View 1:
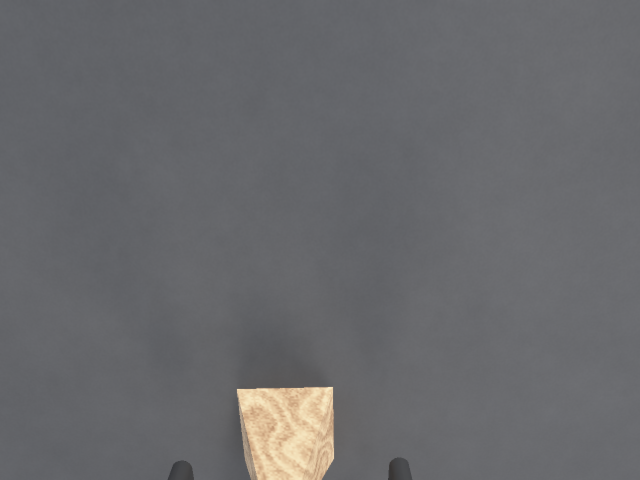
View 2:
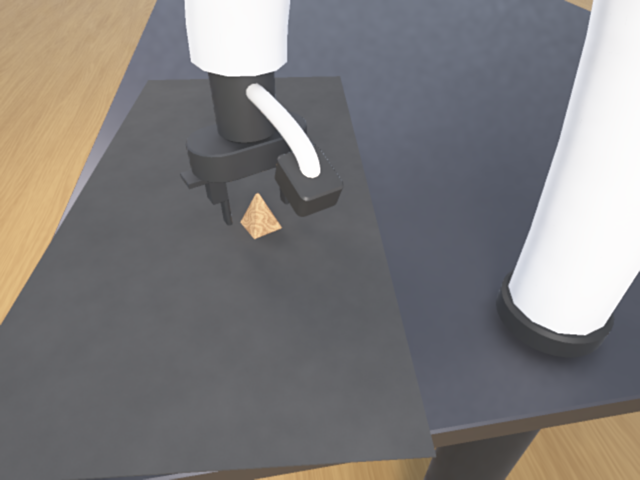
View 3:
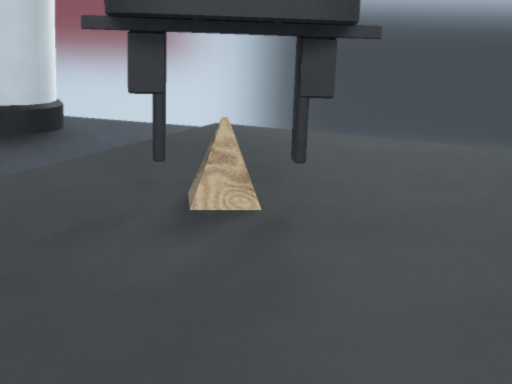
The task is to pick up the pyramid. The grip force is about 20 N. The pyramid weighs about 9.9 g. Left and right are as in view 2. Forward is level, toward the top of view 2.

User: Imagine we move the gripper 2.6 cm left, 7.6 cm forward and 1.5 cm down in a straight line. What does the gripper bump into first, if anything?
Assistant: Nothing
